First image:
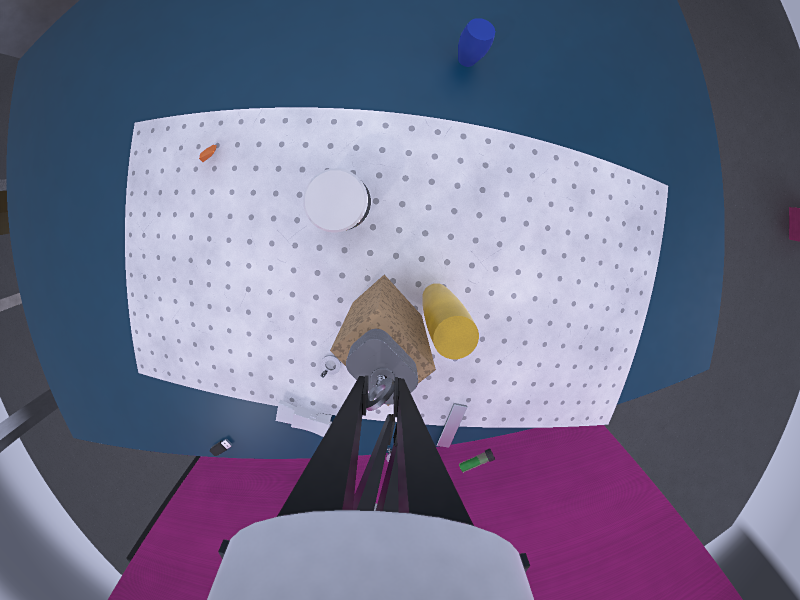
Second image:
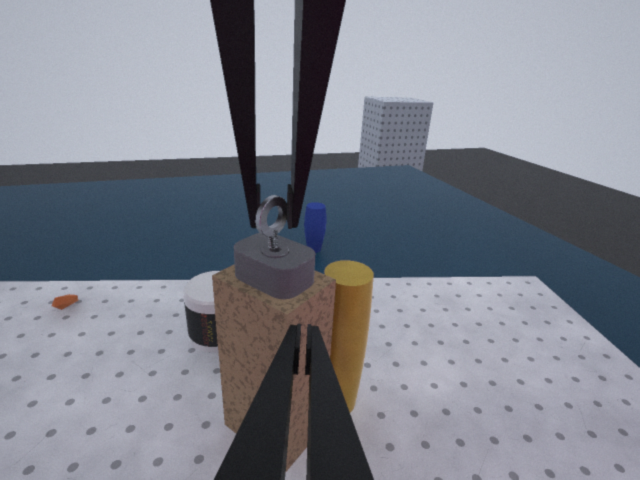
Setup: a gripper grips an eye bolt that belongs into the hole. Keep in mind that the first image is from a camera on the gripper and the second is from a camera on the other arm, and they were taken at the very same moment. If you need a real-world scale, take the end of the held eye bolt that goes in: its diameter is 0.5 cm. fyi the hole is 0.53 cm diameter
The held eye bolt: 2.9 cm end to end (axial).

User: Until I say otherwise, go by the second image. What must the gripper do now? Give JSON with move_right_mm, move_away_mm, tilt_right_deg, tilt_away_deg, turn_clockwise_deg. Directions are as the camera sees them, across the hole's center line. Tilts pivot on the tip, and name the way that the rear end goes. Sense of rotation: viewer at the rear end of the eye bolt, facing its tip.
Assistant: {"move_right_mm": 1.2, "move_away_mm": -1.3, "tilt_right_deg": 1, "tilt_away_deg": 1, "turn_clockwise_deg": 0}
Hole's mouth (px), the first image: (382, 379)
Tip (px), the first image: (380, 378)
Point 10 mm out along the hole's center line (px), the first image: (382, 387)
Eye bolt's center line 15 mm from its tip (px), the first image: (379, 391)
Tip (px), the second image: (273, 246)
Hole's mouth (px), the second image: (275, 249)
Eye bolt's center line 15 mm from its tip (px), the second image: (272, 221)
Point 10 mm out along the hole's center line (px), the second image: (275, 232)
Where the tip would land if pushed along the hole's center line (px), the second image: (273, 248)
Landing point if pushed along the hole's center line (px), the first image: (380, 377)
